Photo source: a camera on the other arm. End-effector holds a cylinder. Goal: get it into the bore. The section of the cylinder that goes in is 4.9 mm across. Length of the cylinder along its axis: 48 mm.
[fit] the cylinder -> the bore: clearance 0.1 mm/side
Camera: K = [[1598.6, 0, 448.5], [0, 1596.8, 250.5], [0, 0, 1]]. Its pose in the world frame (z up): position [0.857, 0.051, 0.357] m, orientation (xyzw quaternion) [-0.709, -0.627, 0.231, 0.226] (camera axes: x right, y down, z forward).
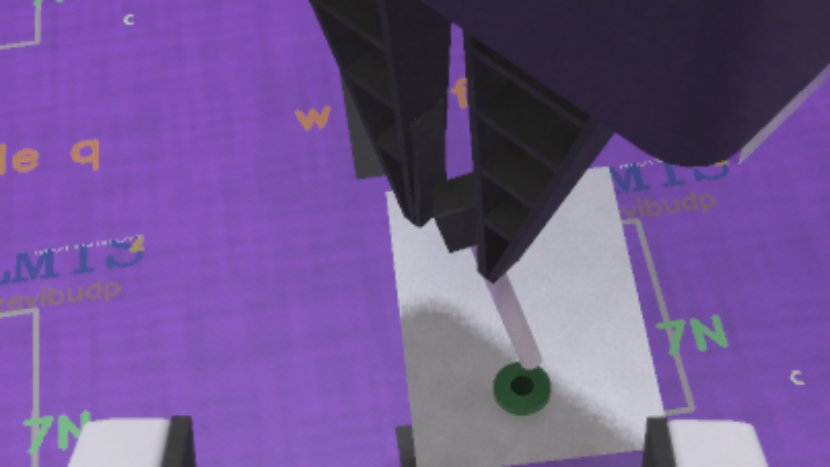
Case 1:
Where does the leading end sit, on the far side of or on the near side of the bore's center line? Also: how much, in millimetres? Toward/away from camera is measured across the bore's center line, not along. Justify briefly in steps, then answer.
Leading end at (531, 361), bore at (522, 385)
Gap along the axis ≈ 5.4 mm
Pushed straight in, it lands at (531, 374)
Its miss has a component of 10.7 px to the far side
Scale that way ≈ 3.88 px/mm
Offset = 10.7 / 3.88 = 2.8 mm
Final answer: far side, 2.8 mm
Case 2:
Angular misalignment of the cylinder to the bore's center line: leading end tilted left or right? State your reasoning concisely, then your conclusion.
Leading end at (531, 361)
30 mm back along its center line: (487, 258)
If it were straight, that would be at (531, 278)
The difference has a component of 43.4 px left
At about 4.96 px/mm, that's 43.4 / 4.96 = 8.8 mm
Its back end leans asin(8.8 / 30) = 17° that way, so its leading end points right
Final answer: right
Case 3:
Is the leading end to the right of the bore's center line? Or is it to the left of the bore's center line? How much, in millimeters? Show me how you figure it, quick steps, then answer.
Leading end at (531, 361), bore at (522, 385)
Gap along the axis ≈ 5.4 mm
Pushed straight in, it lands at (531, 374)
Its miss has a component of 9.7 px right
Scale that way ≈ 4.61 px/mm
Offset = 9.7 / 4.61 = 2.1 mm
Final answer: right, 2.1 mm
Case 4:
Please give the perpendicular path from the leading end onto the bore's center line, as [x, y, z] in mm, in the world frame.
[2.5, -2.4, 0.0]
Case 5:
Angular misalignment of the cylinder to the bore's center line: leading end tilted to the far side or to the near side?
near side
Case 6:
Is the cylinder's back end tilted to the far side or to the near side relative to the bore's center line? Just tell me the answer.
far side
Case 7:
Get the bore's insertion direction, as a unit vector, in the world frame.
[0.00, 0.00, -1.00]
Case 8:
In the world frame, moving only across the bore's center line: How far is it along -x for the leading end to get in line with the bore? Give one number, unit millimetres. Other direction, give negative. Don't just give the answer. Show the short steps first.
Move right ≈ -2.1 mm, along [0.13, 0.99, 0.00]
Move to the far side ≈ -2.8 mm, along [-0.99, 0.13, 0.00]
x: -2.1 × 0.13 + -2.8 × -0.99 = 2.5 mm
Final answer: -2.5
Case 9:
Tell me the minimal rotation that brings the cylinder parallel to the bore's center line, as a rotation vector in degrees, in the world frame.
[-15, 15, 0]
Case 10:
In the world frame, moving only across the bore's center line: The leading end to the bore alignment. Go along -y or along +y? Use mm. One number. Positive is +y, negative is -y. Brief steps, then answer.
Move right ≈ -2.1 mm, along [0.13, 0.99, 0.00]
Move to the far side ≈ -2.8 mm, along [-0.99, 0.13, 0.00]
y: -2.1 × 0.99 + -2.8 × 0.13 = -2.4 mm
Final answer: -2.4
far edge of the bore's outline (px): (522, 375)
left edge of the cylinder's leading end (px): (520, 363)
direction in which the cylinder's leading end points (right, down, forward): [0.33, 0.74, 0.59]
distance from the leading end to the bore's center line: 3.5 mm
